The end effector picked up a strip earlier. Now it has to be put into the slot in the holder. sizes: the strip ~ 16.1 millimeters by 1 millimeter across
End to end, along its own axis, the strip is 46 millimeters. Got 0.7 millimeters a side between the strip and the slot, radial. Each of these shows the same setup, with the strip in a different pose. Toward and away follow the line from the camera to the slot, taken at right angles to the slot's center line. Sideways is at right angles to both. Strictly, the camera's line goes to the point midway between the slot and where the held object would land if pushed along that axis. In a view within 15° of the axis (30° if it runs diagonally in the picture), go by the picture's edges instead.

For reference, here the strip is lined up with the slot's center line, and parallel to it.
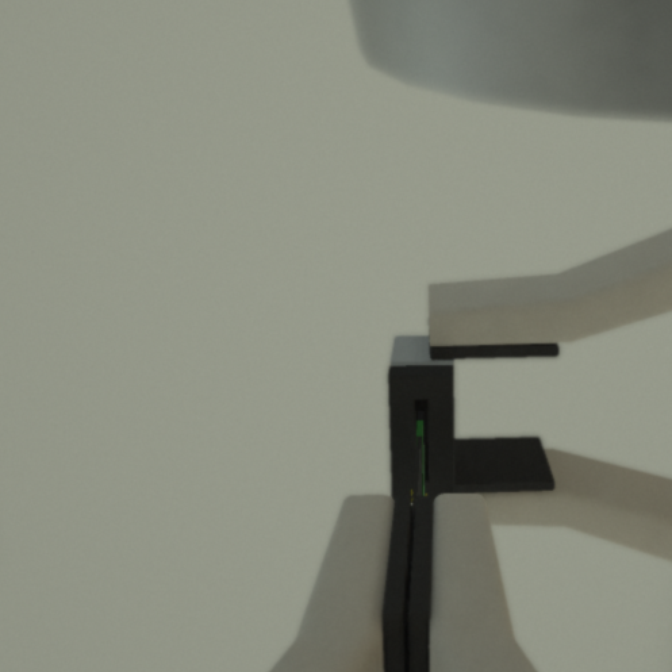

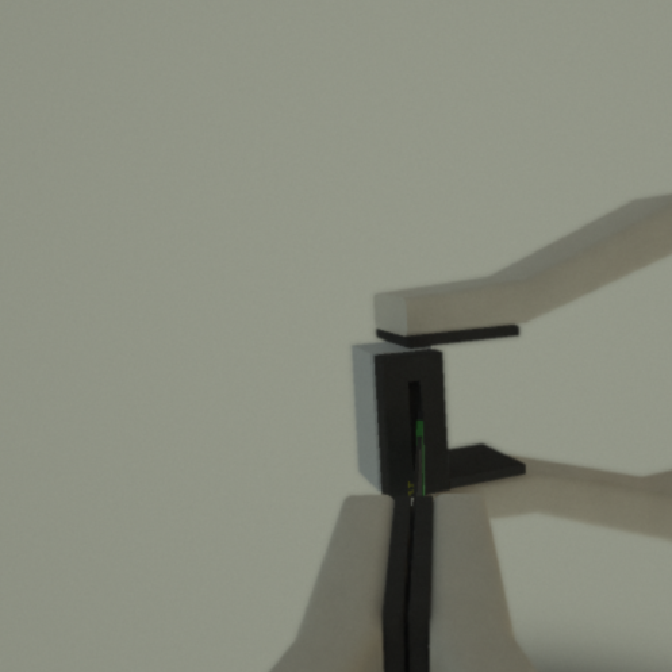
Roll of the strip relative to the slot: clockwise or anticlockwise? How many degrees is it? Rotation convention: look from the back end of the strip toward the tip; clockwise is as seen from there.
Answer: 0°

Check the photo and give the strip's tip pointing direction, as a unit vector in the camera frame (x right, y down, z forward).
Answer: [-0.01, -0.28, 0.96]

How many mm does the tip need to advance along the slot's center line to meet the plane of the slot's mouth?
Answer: 2.1 mm

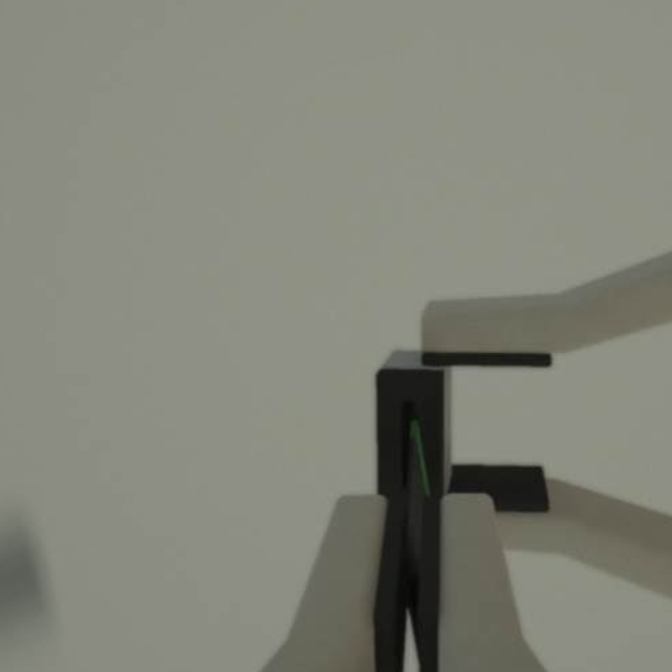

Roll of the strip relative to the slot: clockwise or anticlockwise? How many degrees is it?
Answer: anticlockwise, 8°

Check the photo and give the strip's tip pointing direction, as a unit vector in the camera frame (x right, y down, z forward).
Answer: [-0.01, -0.28, 0.96]

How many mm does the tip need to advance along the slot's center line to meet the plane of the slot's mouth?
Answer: 1.5 mm

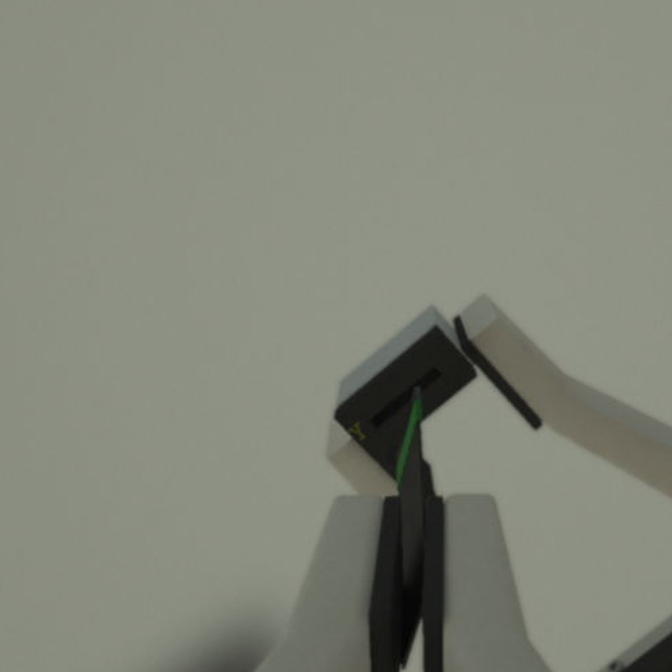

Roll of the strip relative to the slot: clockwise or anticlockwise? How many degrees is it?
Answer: anticlockwise, 37°

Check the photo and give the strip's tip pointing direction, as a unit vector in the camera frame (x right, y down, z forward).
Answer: [-0.08, -0.45, 0.89]

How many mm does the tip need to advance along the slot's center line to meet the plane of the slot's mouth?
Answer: 11.8 mm

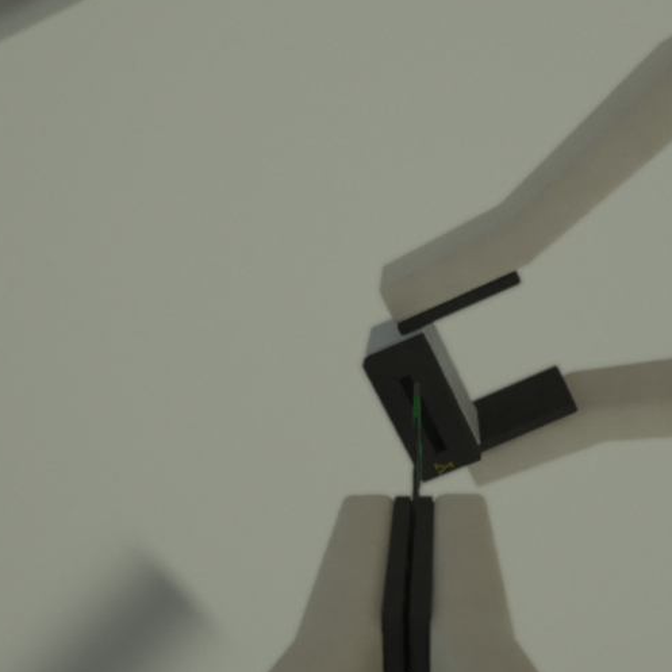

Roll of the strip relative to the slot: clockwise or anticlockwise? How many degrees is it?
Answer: clockwise, 24°

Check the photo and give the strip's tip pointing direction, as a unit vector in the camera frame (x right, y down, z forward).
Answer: [-0.03, -0.48, 0.88]

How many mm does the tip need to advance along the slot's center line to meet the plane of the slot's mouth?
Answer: 4.3 mm

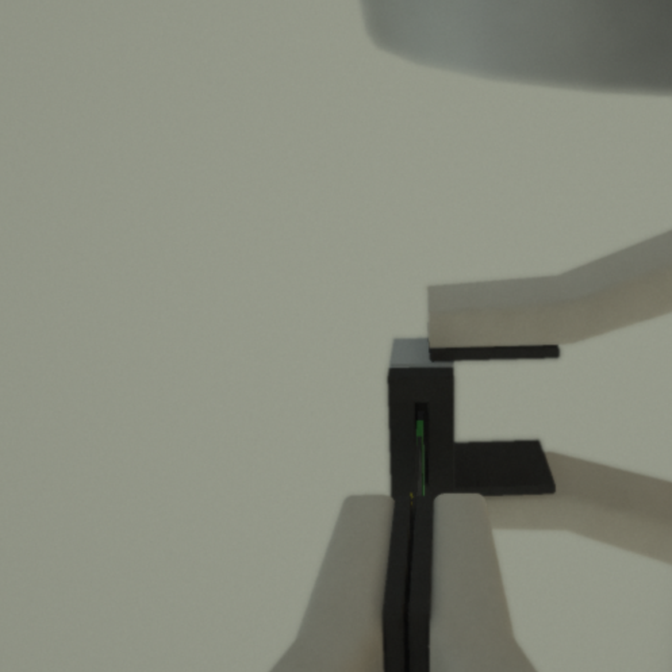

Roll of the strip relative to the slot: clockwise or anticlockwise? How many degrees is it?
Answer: 0°

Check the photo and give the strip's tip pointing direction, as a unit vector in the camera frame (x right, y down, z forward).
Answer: [-0.01, -0.28, 0.96]

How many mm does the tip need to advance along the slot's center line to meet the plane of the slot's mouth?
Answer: 1.6 mm
